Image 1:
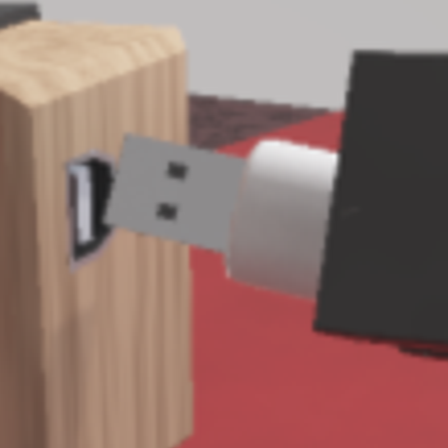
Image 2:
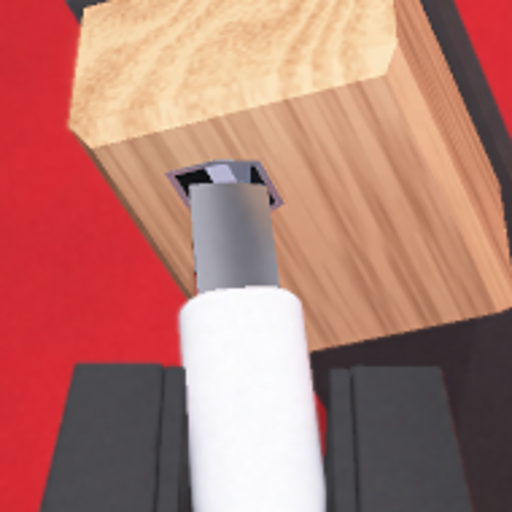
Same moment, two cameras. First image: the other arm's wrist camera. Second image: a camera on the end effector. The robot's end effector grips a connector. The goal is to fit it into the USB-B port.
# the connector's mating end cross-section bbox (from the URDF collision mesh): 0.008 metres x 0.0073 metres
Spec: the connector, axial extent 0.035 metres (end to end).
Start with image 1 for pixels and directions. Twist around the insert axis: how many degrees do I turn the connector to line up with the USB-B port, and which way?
21°, counterclockwise

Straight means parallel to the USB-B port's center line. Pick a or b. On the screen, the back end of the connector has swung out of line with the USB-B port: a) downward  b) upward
a

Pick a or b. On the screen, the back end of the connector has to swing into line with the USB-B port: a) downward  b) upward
b

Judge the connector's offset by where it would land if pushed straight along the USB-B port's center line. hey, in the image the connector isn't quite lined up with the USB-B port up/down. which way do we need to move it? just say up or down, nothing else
down

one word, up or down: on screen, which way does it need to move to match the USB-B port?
down

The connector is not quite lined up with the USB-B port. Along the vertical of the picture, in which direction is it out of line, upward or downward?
Upward

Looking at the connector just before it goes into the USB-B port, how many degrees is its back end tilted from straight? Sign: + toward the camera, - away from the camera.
-5°

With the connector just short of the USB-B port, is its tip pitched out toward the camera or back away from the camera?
Out toward the camera

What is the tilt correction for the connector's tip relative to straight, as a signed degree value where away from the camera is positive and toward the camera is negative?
+5°
